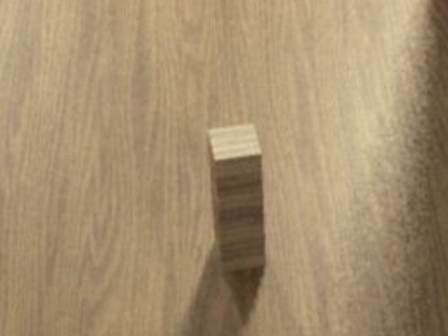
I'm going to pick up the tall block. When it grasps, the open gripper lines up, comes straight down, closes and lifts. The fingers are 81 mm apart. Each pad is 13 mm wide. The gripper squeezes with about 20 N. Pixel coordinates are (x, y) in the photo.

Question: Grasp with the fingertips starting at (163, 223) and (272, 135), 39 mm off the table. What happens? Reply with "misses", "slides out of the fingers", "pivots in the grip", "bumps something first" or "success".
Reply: slides out of the fingers
